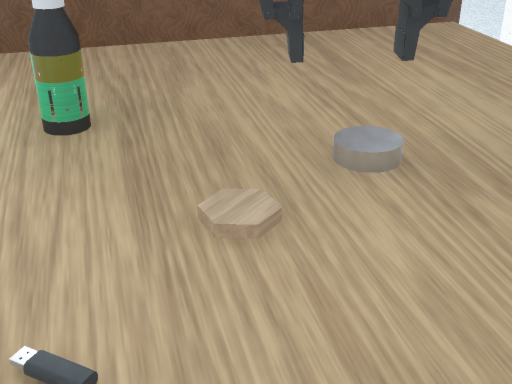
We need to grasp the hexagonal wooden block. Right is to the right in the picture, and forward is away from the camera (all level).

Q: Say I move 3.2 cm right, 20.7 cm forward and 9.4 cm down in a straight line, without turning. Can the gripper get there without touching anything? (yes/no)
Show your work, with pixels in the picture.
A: Path of the gripper's tip: [349, 56] to [348, 93]
Height above the table: 13.9 cm to 4.5 cm
Nothing is in the way.
Answer: yes
